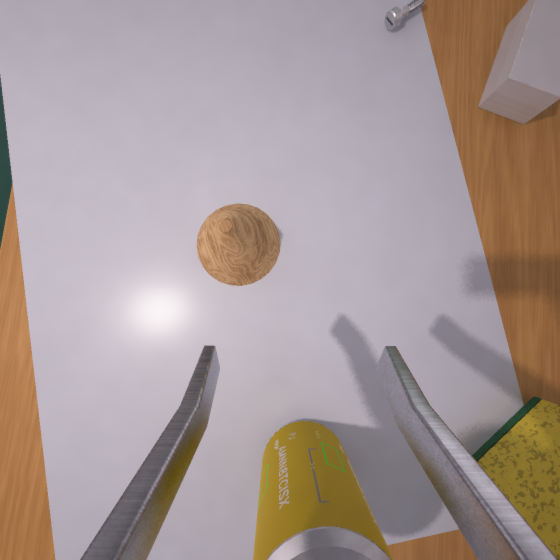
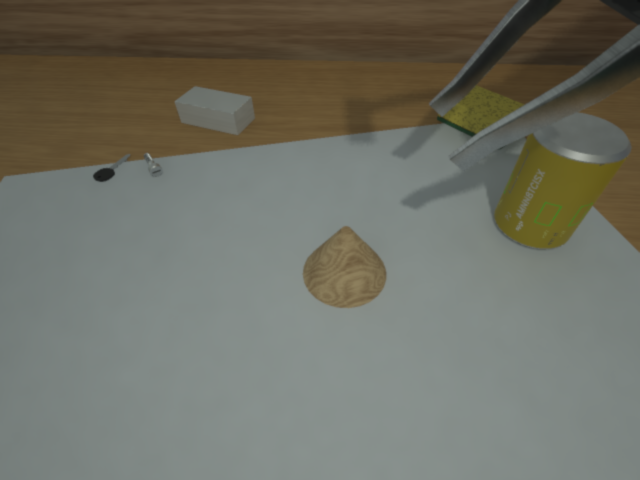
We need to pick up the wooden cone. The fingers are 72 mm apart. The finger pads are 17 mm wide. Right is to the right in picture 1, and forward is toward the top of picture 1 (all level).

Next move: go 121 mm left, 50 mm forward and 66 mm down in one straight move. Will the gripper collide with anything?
No
